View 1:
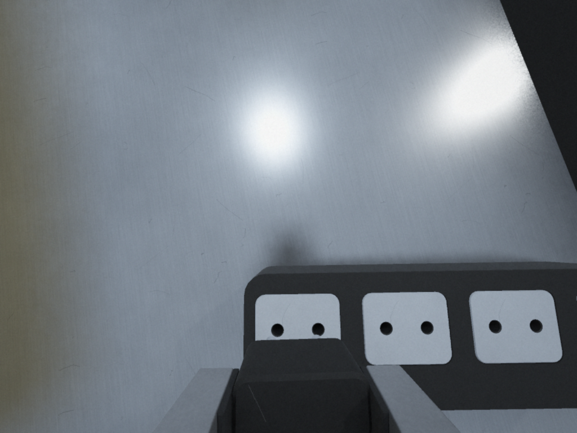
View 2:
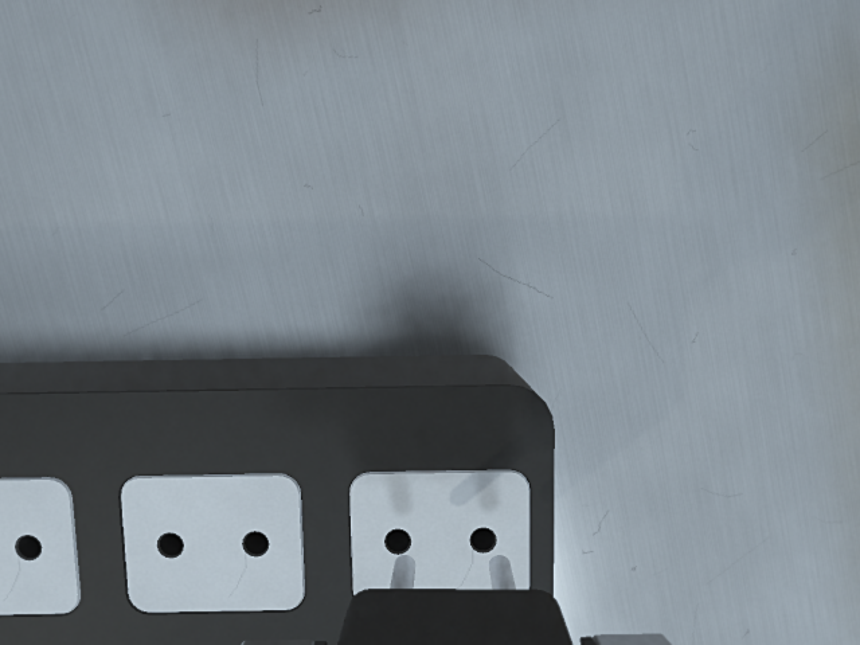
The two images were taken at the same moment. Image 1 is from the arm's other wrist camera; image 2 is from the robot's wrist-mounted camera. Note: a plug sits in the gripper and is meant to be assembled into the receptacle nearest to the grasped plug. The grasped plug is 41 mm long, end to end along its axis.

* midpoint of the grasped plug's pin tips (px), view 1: [293, 340]
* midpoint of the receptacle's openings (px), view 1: [297, 329]
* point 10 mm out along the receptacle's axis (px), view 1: [298, 338]
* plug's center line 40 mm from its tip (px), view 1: [302, 408]
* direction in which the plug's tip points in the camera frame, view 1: [-0.03, 0.13, 0.99]
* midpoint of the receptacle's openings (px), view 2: [440, 541]
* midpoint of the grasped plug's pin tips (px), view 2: [452, 563]
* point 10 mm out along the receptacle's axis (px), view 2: [441, 568]
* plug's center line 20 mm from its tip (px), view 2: [453, 639]
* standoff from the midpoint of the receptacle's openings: 9.7 mm
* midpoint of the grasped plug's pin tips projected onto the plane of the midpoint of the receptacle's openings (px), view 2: [450, 537]
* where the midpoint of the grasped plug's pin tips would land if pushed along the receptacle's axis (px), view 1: [293, 331]
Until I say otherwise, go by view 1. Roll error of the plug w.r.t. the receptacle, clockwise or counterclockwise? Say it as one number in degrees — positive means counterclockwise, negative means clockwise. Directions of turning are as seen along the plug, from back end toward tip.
0
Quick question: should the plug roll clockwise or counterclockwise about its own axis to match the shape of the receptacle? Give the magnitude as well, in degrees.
0 degrees
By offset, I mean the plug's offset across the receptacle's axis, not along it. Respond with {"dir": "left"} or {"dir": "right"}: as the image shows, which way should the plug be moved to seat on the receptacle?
{"dir": "right"}
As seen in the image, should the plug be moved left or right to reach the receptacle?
Right
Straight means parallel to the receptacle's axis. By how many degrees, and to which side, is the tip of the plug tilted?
2° to the left
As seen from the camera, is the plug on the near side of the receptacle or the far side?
far
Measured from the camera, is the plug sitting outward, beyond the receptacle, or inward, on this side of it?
Outward
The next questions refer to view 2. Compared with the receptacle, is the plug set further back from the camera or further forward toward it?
Further forward
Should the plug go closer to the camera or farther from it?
Farther
